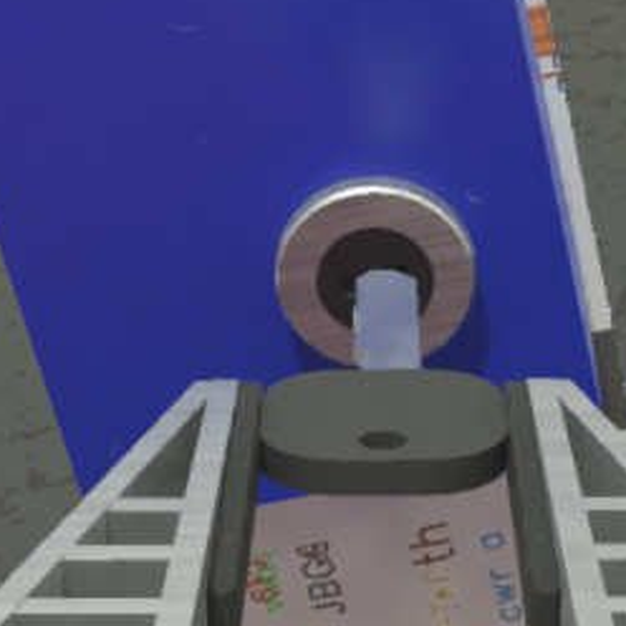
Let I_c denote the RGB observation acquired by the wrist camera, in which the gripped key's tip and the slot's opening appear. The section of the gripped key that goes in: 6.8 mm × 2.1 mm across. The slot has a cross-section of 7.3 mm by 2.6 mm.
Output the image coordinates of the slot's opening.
(375, 281)
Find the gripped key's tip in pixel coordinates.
(382, 279)
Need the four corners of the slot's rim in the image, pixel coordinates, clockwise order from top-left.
(339, 277), (405, 263), (410, 285), (345, 298)
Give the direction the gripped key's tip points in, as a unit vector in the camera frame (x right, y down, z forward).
[0.01, -0.34, 0.94]
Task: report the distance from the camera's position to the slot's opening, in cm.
24.6 cm
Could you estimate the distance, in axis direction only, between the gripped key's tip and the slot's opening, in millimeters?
14
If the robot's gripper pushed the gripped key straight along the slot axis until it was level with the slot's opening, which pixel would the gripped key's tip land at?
(383, 225)
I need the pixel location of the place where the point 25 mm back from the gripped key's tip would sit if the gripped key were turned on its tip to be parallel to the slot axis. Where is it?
(379, 396)
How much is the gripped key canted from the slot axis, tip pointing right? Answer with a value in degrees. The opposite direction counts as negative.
-1
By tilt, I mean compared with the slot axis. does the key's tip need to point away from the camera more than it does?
no
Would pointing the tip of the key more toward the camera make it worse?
No
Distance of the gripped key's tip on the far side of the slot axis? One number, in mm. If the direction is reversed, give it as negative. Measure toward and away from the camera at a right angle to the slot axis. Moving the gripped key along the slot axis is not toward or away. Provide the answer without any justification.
-7
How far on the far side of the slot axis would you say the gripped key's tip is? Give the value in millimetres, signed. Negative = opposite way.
-7
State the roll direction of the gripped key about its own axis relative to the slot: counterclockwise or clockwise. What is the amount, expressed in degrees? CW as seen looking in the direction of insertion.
13° clockwise
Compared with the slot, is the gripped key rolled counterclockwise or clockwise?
clockwise
